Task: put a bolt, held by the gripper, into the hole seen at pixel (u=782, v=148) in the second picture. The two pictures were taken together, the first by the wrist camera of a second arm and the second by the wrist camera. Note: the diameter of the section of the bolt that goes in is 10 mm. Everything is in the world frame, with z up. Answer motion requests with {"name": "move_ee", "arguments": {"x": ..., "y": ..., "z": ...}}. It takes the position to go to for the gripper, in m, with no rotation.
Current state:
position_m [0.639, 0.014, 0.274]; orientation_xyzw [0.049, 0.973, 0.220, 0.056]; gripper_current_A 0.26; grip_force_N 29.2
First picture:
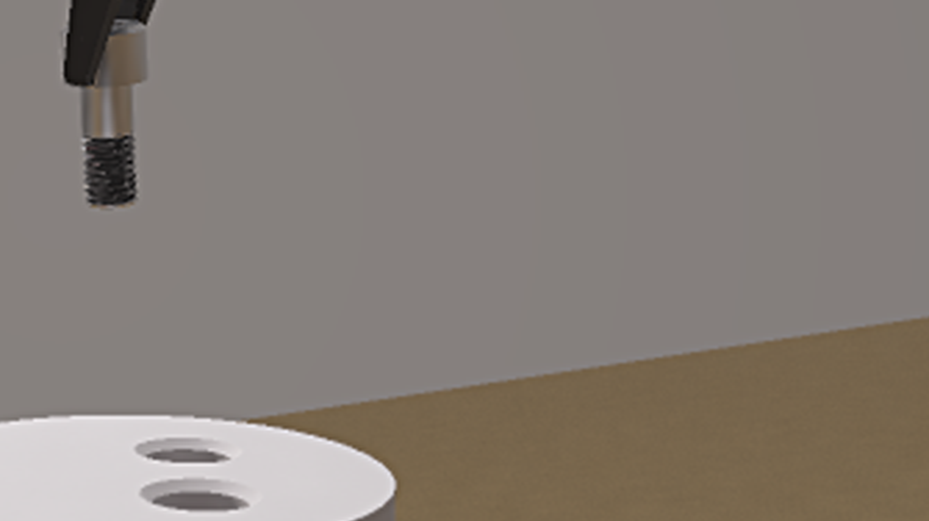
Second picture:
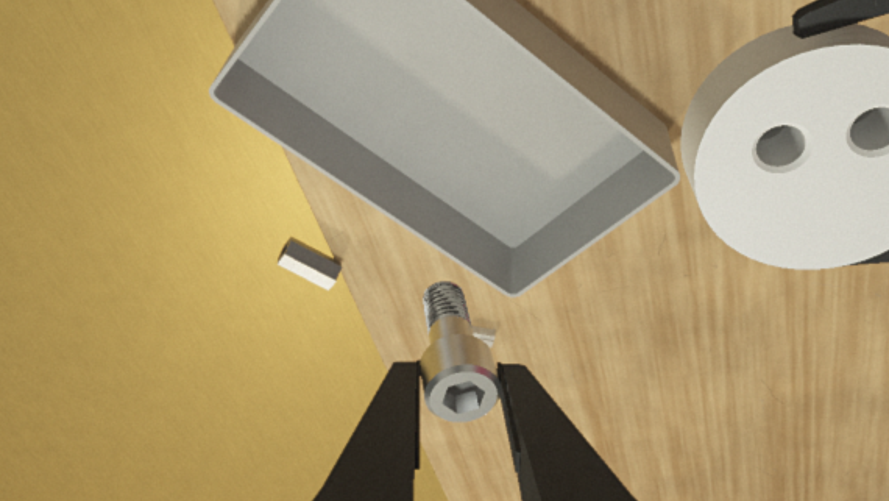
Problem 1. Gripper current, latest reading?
0.26 A
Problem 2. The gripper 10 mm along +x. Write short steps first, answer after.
Now at [0.639, 0.014, 0.274]
Move by [0.010, 0.000, 0.000]
x: 0.639 + 0.010 = 0.649
y: 0.014 + 0.000 = 0.014
z: 0.274 + 0.000 = 0.274
=> {"name": "move_ee", "arguments": {"x": 0.649, "y": 0.014, "z": 0.274}}
